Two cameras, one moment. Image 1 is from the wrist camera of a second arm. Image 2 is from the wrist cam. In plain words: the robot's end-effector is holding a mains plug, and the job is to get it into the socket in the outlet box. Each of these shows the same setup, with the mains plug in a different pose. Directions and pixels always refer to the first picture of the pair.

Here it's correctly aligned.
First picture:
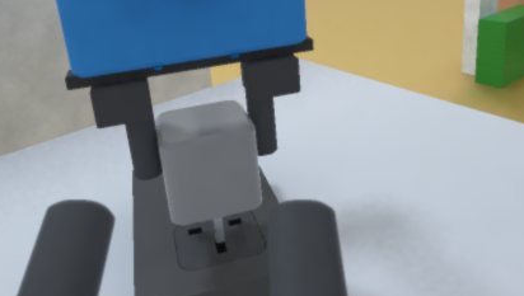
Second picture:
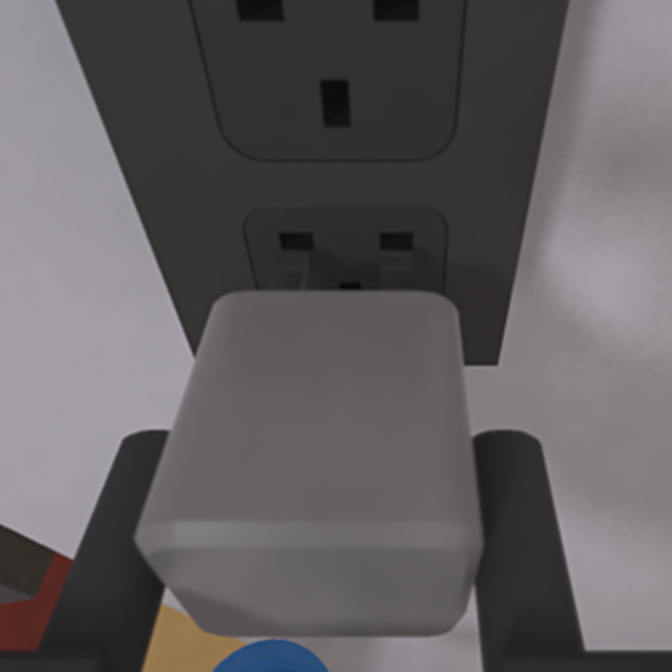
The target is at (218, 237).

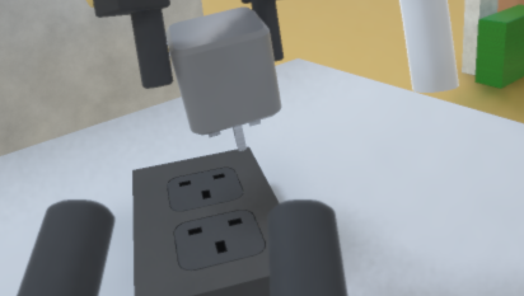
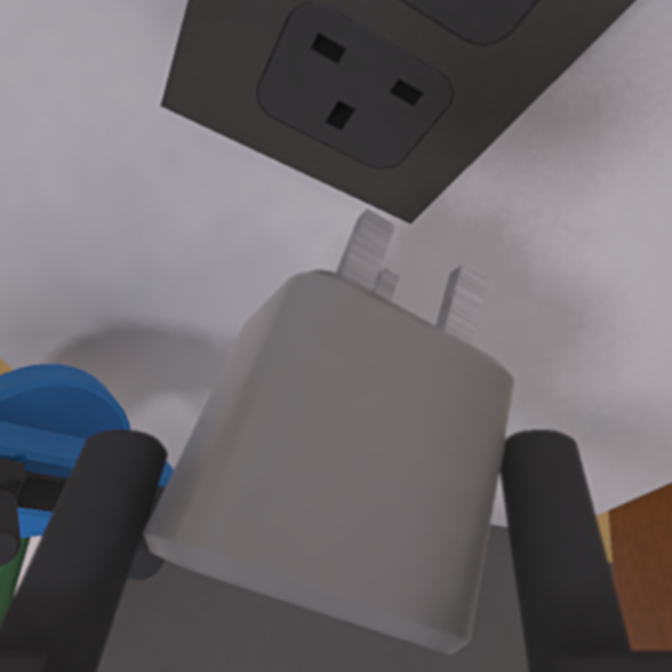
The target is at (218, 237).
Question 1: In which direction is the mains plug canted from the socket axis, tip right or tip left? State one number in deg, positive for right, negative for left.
+5
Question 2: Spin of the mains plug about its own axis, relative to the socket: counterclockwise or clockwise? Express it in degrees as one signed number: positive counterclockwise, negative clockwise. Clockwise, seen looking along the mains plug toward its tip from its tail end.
-1
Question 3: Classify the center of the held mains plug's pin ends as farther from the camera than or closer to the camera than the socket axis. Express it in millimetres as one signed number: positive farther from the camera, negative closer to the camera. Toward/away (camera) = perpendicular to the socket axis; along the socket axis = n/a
+10
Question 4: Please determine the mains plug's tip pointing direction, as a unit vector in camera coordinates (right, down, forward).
[0.17, 0.89, 0.42]

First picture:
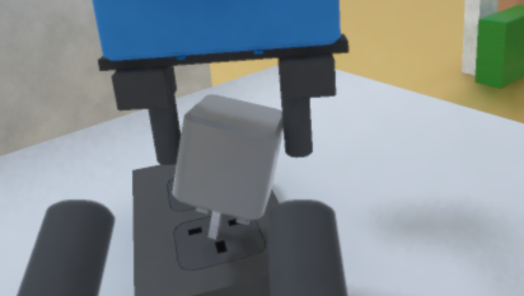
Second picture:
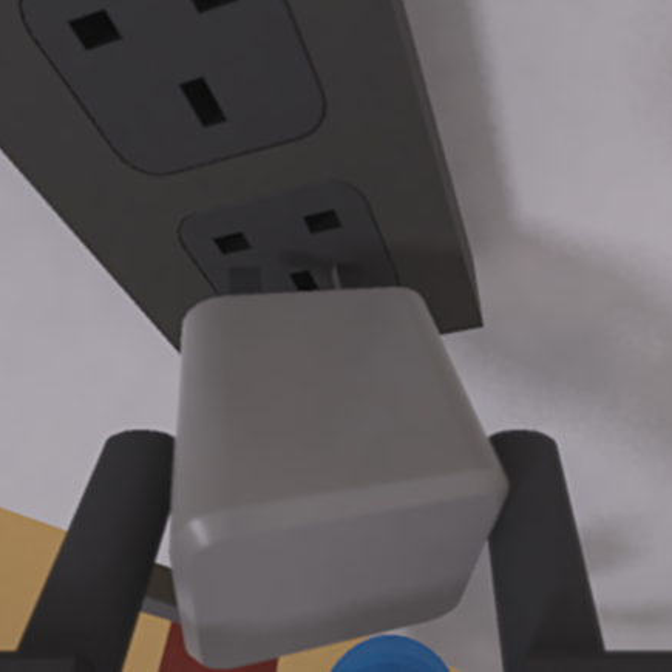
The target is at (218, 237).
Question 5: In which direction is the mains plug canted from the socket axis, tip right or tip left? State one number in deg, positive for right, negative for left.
-16
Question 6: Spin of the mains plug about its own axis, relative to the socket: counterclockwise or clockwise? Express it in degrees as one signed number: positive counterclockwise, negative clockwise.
-25
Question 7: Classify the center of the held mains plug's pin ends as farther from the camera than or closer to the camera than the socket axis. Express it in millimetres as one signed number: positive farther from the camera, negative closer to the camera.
-4
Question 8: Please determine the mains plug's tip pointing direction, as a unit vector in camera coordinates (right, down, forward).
[-0.17, 0.96, 0.23]
